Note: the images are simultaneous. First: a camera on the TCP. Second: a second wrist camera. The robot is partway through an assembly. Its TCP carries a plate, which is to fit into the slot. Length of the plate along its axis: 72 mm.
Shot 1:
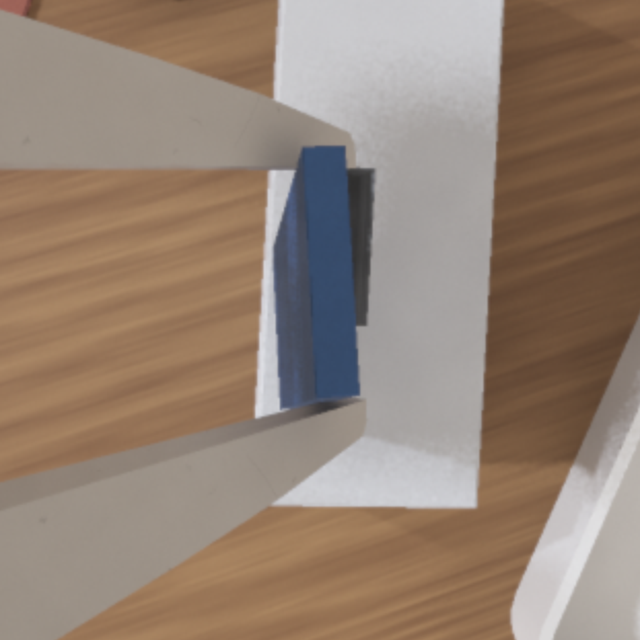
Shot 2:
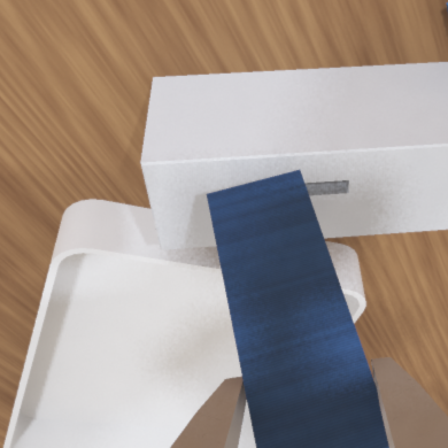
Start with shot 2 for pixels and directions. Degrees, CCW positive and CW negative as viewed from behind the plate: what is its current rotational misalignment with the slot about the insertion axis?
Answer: 5.6°
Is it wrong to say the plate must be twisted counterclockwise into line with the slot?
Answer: Yes
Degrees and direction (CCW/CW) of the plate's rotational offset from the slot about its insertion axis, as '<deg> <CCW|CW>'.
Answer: 5.6 CCW
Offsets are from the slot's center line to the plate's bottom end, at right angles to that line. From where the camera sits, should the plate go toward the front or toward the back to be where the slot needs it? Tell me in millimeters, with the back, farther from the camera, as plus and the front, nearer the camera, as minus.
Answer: +10.4 mm
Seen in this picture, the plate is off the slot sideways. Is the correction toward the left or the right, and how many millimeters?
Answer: Toward the right, 13.0 mm
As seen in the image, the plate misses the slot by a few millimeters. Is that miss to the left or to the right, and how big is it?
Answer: To the left, 13.0 mm
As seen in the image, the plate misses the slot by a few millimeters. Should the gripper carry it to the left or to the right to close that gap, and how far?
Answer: To the right, 13.0 mm
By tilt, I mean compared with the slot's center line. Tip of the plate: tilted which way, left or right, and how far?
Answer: 9.7° to the left
